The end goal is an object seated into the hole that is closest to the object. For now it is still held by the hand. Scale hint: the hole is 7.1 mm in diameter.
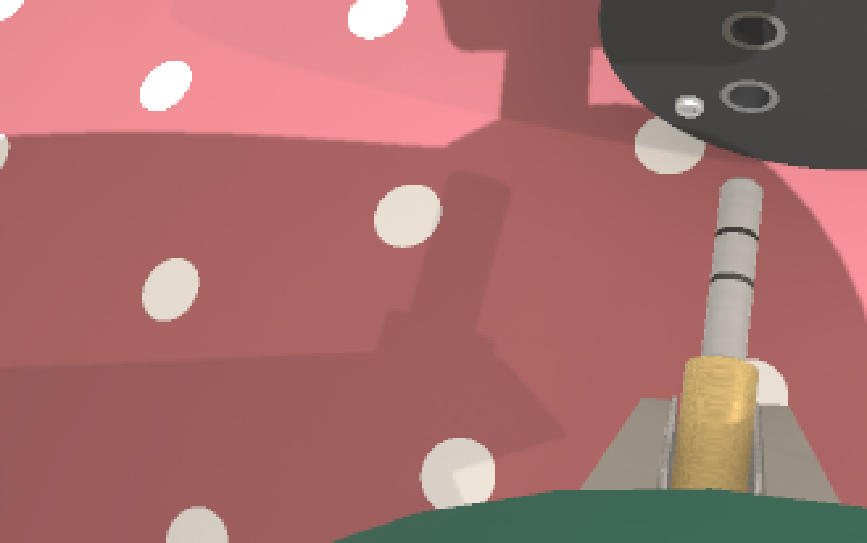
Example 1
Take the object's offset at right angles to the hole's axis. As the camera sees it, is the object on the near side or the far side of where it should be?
the near side
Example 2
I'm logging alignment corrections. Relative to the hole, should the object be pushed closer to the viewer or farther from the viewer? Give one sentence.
It should be pushed farther from the viewer.
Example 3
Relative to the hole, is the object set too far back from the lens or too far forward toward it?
Too far forward toward the lens, 3.0 mm.
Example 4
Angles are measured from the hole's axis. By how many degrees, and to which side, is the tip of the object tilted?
2° to the right
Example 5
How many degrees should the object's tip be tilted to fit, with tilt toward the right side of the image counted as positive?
-2°
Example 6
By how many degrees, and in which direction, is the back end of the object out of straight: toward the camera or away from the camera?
2°, toward the camera
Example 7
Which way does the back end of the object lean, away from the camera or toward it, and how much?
Toward the camera, 2 degrees.
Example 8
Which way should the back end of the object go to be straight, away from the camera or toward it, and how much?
Away from the camera, 2 degrees.
